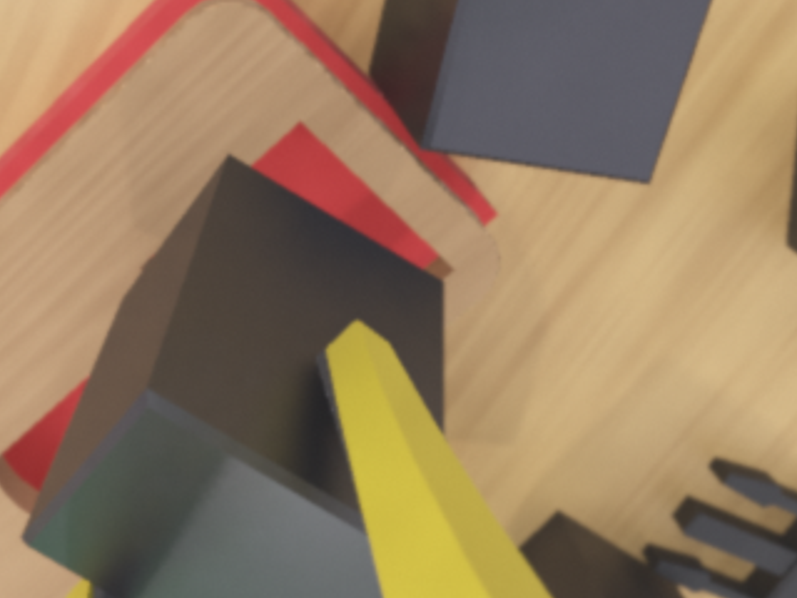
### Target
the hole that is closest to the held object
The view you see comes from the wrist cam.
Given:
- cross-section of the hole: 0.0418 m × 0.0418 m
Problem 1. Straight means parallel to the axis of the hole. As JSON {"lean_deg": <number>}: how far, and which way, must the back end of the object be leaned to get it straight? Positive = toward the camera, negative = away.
{"lean_deg": 10}
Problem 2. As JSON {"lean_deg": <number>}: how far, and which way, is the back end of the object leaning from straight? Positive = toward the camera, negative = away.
{"lean_deg": -10}
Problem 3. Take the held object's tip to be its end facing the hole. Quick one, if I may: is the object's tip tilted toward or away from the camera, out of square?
Toward
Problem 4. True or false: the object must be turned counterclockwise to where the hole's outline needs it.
False
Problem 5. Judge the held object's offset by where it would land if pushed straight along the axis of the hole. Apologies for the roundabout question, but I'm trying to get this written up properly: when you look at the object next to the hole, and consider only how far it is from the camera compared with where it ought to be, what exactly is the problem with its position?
It's too close to the camera
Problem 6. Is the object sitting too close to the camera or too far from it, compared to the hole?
Too close
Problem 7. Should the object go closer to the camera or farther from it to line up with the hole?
Farther
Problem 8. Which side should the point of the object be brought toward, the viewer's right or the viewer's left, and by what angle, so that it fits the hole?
The viewer's left, 16°
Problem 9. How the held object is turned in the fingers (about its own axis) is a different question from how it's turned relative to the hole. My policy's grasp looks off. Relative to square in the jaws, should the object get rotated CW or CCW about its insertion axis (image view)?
CW
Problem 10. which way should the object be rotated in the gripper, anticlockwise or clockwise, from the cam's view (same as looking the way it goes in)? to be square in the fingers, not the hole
clockwise
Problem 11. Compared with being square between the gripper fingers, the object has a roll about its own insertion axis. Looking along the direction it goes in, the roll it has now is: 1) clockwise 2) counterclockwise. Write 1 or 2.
2
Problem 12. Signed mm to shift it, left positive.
-4.6 mm
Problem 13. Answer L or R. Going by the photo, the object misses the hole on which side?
L
